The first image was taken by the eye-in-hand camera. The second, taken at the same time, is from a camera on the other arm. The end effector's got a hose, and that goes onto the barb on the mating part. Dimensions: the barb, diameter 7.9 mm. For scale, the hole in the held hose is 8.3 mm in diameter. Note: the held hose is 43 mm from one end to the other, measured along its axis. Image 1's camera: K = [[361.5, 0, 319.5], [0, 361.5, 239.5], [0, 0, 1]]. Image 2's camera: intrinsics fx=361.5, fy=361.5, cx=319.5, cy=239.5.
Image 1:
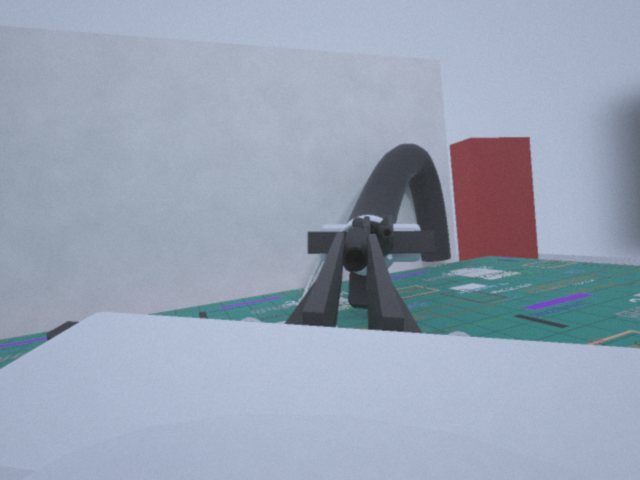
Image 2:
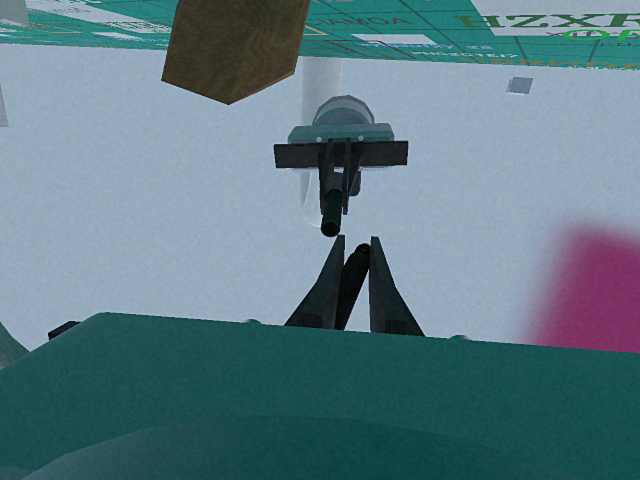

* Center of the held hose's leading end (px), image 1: [356, 236]
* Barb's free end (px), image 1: [386, 232]
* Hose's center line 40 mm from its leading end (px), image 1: [355, 257]
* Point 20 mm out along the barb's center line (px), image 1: [397, 236]
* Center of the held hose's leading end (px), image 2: [330, 228]
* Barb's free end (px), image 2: [365, 249]
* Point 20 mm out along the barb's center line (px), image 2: [372, 233]
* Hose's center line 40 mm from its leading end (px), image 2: [334, 198]
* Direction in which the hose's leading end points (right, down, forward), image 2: [-0.09, 0.50, -0.86]
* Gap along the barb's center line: 20.0 mm
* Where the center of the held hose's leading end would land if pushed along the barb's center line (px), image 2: [318, 243]
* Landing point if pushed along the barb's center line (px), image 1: [348, 232]
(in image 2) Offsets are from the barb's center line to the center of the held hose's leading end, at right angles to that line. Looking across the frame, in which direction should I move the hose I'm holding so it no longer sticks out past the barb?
To the right.
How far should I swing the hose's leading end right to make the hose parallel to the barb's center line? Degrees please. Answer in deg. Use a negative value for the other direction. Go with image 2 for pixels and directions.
-12
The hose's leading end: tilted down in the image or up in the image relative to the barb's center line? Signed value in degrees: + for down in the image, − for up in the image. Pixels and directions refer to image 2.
+6
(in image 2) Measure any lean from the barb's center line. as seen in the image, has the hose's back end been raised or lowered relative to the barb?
it's been raised.
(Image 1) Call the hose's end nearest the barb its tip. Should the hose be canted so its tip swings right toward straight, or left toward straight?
Left
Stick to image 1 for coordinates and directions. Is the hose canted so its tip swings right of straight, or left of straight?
Right
